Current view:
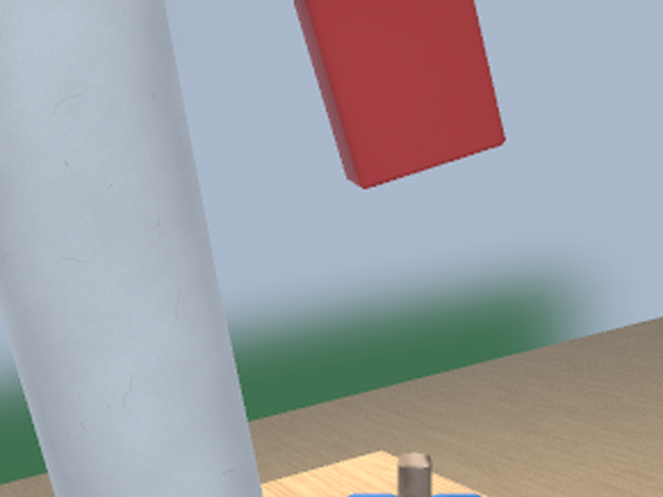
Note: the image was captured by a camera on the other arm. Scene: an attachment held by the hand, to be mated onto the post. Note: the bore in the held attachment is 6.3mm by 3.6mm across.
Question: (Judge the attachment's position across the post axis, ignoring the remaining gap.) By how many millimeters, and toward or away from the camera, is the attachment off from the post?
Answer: 3.4 mm away from the camera.
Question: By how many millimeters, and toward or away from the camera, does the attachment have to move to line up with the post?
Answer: 3.4 mm toward the camera.
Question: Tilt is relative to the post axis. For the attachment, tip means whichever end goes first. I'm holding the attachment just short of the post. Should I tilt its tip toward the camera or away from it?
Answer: Toward the camera.
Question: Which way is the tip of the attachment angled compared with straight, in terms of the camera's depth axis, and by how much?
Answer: Away from the camera, 6°
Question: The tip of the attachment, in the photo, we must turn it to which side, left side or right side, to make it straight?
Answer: left
